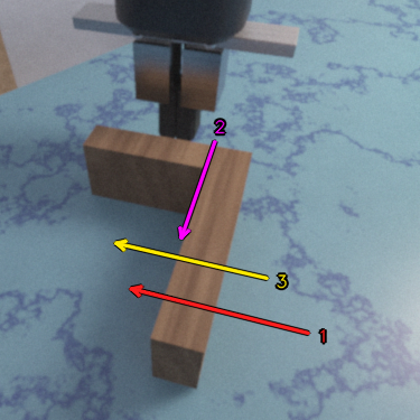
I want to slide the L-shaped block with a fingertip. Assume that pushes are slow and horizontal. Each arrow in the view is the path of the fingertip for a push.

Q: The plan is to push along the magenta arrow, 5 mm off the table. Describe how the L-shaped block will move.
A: It slides along with almost no turn.
